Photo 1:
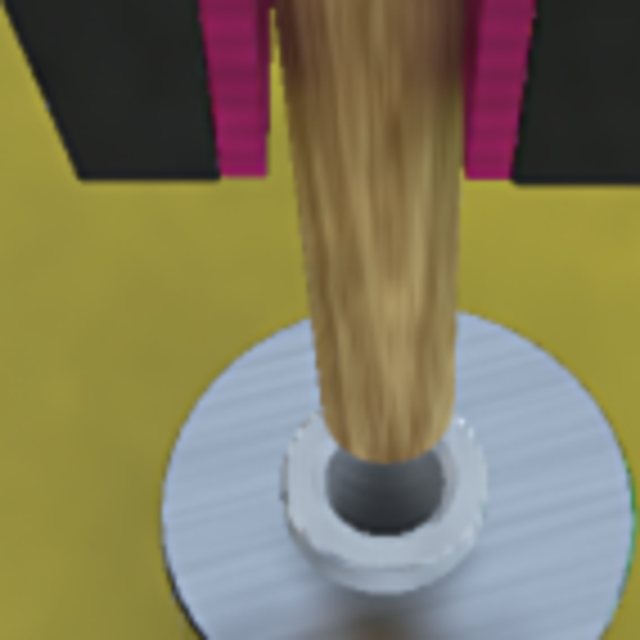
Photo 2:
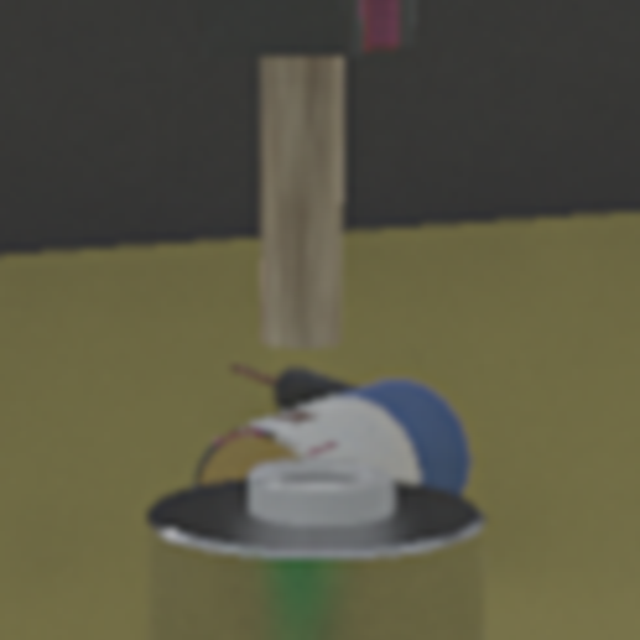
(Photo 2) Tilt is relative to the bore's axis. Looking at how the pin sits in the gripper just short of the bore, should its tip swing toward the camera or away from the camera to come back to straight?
Its tip should swing 2° away from the camera.
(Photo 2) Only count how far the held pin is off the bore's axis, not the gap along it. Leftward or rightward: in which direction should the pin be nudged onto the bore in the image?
Rightward
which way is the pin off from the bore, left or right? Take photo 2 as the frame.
left
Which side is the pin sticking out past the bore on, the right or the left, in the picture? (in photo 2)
left
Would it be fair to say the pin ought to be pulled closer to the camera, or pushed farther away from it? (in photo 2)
pulled
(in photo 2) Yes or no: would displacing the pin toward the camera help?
Yes
